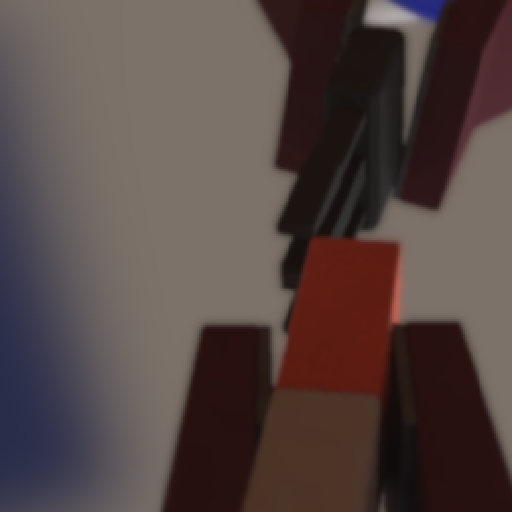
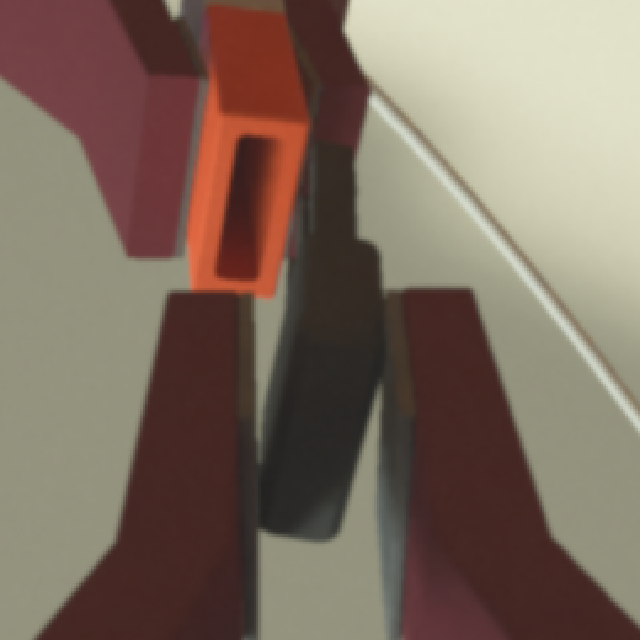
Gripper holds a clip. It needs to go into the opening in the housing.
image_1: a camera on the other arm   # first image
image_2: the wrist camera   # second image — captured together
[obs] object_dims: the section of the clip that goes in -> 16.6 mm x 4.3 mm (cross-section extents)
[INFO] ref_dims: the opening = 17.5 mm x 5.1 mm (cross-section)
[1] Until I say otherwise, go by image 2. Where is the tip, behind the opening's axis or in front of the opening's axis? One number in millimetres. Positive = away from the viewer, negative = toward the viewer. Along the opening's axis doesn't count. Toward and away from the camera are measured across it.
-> -0.6
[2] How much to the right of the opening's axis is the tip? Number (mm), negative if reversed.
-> 7.3
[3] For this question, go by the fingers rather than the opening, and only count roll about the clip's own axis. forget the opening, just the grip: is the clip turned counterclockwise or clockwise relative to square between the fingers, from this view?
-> clockwise
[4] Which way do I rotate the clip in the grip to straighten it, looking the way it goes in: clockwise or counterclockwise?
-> counterclockwise
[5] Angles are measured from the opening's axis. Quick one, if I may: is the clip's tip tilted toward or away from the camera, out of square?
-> Away
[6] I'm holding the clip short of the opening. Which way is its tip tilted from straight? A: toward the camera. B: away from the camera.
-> B
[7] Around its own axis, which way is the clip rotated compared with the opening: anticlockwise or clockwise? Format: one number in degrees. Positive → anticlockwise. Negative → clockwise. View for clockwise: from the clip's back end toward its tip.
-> -0.9
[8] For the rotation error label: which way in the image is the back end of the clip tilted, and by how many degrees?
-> Left, 5.4°
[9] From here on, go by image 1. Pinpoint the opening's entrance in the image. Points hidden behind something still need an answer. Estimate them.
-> (354, 326)
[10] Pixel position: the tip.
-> (297, 282)
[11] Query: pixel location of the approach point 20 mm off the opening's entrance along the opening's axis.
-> (370, 237)
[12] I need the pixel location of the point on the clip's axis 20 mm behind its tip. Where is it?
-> (338, 189)
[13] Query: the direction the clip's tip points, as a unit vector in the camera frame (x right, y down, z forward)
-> [-0.25, 0.69, -0.68]
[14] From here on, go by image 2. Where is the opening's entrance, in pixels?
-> (248, 210)
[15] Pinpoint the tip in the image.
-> (319, 210)
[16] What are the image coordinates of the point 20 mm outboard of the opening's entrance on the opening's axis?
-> (263, 316)
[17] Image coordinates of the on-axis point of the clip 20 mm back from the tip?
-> (319, 301)
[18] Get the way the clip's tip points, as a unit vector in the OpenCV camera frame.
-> [0.04, -0.58, 0.82]
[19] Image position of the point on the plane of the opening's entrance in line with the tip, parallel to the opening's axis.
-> (315, 193)
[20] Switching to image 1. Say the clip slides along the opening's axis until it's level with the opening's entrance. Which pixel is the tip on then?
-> (292, 299)
